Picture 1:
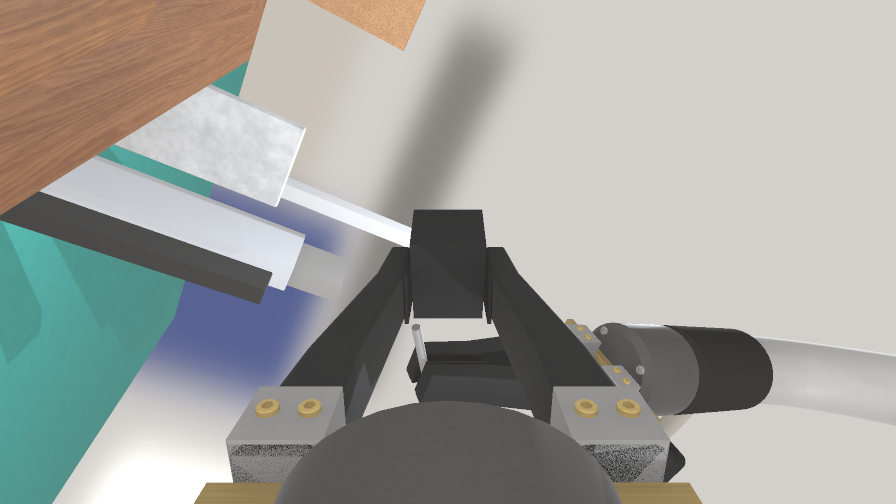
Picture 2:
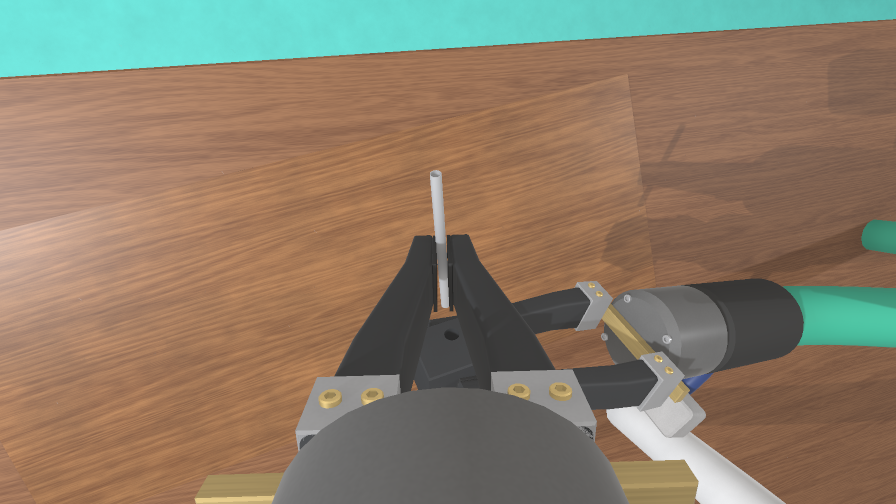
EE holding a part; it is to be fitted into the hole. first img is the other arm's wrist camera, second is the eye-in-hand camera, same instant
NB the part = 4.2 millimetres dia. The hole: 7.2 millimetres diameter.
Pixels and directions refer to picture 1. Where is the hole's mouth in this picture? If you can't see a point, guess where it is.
x=436, y=307
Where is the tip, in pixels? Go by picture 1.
x=415, y=327
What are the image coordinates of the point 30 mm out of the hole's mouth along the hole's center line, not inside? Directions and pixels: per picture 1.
x=436, y=355
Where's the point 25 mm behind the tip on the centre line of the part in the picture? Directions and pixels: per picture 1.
x=423, y=362
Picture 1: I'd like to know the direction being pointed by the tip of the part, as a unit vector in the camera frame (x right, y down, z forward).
[-0.10, -0.78, -0.62]
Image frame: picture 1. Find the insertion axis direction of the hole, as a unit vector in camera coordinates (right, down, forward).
[0.00, -0.82, -0.57]
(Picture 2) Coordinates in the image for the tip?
x=445, y=304
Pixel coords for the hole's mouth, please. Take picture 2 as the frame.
x=451, y=334
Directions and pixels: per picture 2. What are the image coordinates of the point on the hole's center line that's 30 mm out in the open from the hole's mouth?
x=450, y=289
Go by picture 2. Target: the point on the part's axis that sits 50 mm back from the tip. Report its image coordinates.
x=439, y=228
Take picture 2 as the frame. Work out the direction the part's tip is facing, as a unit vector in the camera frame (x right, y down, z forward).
[0.04, 0.68, 0.73]
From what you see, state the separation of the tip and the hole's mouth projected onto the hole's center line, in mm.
11.1 mm
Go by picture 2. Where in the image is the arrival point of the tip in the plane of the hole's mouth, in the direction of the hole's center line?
x=446, y=320
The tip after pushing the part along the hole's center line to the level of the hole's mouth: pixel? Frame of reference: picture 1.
x=414, y=308
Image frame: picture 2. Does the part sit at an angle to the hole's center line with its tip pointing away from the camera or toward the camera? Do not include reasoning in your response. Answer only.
Away
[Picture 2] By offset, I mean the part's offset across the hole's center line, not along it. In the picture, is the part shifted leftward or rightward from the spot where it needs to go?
It's shifted leftward.
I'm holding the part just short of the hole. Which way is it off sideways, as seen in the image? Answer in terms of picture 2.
Left.
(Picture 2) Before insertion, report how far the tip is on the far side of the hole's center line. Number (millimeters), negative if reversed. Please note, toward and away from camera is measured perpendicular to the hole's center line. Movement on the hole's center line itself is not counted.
8.8
